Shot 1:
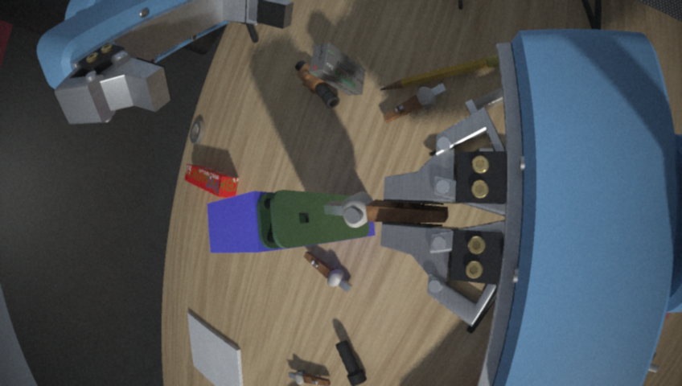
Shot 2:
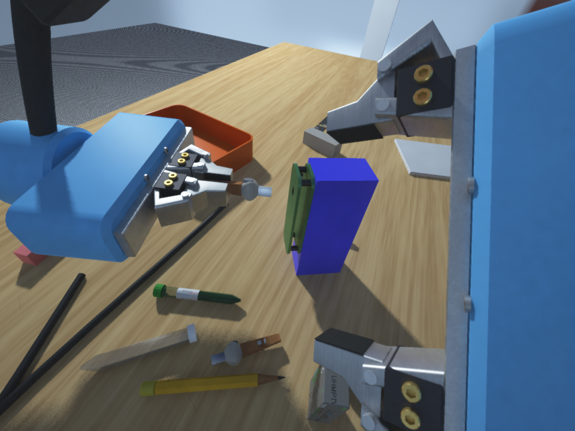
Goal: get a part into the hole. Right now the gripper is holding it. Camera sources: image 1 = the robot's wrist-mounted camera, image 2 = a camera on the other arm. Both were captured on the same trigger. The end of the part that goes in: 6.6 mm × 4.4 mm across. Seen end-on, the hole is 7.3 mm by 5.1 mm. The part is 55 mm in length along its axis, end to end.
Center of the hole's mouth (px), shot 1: (304, 217)
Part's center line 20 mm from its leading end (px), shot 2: (245, 189)
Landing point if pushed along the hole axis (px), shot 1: (300, 211)

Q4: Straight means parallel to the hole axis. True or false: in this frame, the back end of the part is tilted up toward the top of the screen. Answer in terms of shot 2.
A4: True

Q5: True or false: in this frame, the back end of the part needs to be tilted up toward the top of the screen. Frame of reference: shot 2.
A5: False
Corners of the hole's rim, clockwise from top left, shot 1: (298, 212), (308, 212), (309, 222), (299, 222)
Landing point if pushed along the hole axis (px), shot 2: (293, 191)

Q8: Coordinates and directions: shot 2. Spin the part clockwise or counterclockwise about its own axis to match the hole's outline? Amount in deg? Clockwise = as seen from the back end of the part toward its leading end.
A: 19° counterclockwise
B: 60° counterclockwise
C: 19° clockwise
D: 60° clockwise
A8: C
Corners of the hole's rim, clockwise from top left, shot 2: (292, 185), (293, 190), (292, 197), (291, 193)

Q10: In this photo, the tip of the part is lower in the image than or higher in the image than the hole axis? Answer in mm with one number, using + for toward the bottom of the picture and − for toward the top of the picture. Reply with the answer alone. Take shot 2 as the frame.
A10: 0.2
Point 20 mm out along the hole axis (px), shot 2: (267, 191)
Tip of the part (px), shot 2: (271, 192)

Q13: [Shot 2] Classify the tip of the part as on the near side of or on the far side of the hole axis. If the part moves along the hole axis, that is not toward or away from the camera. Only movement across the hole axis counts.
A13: Near side

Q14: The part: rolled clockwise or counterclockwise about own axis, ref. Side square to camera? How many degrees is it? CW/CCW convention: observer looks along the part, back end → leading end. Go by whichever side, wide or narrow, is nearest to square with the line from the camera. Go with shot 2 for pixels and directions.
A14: Hard to tell from this view: somewhere between 44° clockwise and 9° counterclockwise. I'd look again from closer, or from another side.
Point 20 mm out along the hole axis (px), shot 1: (336, 212)
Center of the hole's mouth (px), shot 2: (292, 191)

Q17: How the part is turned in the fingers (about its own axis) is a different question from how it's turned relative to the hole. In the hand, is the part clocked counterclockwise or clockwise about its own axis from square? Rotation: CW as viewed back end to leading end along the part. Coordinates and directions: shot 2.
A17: Counterclockwise

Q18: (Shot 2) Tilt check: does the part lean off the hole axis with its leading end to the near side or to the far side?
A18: Near side

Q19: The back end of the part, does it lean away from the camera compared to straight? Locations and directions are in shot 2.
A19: Yes
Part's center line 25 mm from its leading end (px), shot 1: (376, 210)
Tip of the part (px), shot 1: (328, 207)

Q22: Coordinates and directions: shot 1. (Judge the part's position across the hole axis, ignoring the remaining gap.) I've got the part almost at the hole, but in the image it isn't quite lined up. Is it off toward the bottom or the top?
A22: top

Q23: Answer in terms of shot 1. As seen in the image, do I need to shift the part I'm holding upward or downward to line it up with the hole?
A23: downward
